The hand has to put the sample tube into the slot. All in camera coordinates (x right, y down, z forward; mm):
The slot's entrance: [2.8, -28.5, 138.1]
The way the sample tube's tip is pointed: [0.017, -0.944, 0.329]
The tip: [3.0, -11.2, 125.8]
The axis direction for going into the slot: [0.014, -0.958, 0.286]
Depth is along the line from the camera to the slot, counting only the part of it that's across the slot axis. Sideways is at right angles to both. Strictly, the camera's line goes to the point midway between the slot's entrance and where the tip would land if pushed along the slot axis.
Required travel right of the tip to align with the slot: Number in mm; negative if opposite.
-1
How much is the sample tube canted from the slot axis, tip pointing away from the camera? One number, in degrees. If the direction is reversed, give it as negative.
+3
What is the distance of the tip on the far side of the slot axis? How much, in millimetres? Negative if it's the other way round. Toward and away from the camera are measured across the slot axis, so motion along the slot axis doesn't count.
-7
